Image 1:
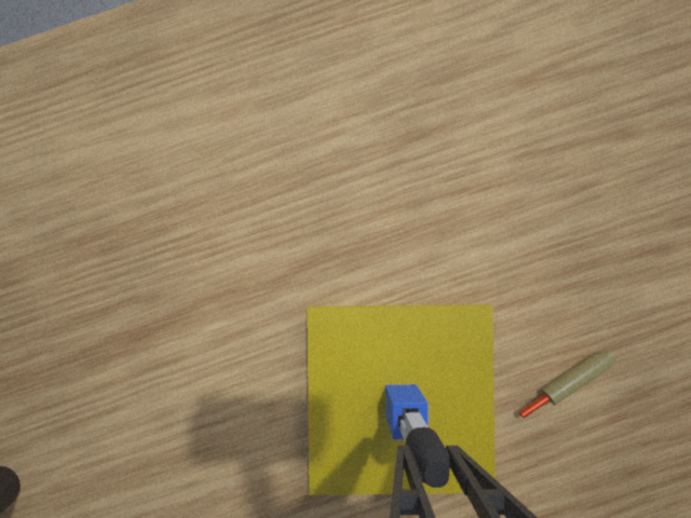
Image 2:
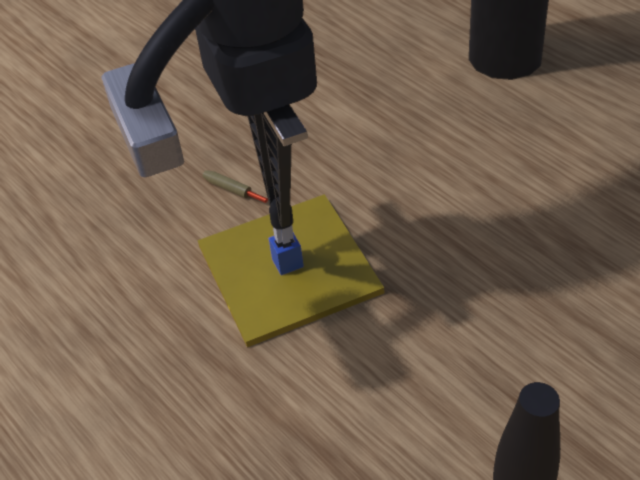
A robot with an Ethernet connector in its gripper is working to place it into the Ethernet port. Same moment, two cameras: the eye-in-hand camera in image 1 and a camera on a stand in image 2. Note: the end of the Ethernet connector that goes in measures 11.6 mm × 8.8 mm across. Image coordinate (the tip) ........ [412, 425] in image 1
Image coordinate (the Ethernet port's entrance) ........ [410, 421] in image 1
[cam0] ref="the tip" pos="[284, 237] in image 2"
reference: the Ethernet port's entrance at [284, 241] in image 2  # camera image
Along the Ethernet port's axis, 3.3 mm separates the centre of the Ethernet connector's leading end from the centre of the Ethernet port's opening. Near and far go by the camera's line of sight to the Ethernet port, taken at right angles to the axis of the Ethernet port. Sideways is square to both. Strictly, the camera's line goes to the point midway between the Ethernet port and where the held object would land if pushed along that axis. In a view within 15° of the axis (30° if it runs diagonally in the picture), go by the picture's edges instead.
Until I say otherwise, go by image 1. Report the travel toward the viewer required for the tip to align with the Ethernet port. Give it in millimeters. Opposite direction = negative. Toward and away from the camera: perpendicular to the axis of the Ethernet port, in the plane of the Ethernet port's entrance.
0.1
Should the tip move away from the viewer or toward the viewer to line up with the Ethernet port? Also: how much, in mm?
toward, 0.1 mm
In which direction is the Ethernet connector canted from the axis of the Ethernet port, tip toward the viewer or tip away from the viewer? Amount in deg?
toward, 2°
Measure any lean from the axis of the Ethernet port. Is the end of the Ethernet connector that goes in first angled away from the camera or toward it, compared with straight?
toward
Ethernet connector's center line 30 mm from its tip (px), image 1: [433, 467]
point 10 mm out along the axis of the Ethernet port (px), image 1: [415, 432]
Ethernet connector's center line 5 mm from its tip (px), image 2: [283, 232]
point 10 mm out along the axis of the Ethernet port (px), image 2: [283, 231]
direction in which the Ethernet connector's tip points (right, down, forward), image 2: [0.06, 0.70, 0.71]
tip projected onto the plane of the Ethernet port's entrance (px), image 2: [284, 241]
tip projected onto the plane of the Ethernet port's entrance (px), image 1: [410, 421]
